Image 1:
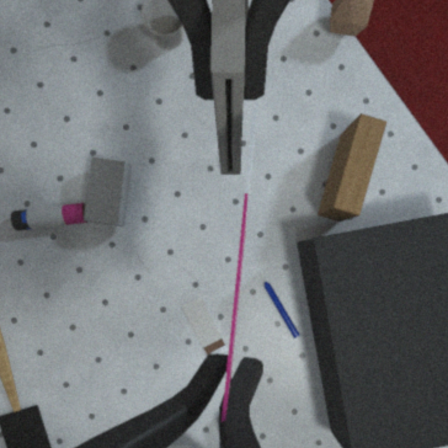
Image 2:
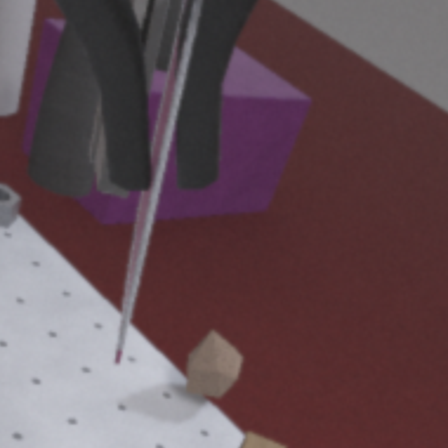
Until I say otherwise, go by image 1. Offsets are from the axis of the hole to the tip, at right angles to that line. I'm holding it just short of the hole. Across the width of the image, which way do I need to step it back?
To the left.
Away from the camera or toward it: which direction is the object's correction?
Toward the camera.
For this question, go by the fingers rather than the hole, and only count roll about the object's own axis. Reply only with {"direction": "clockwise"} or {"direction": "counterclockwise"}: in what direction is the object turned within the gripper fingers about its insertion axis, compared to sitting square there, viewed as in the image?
{"direction": "clockwise"}
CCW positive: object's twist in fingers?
-15°
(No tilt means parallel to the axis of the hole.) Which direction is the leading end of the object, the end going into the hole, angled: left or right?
right
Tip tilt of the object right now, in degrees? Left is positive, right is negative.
-5°
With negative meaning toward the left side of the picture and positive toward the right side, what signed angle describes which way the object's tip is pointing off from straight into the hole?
+5°
